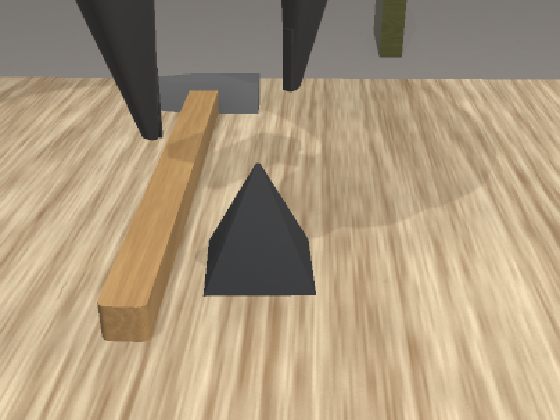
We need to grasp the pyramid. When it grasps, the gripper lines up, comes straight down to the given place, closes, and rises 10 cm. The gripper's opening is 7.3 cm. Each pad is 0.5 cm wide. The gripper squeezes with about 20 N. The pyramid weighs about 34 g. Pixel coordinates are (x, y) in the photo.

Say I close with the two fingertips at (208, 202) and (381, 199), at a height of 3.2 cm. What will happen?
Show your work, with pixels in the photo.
Way in: clear.
The fingers overlap it by 1.7 cm from their tips.
Width at the pads: 1.6 cm
Once gripped, the pads press on it about 25° from head-on.
Weight: about 34 g
Center of mass: (258, 241), 0.1 cm horizontally from the middle of where it's gripped
The pads can hold that.
Answer: It's held firmly, and lifts cleanly.
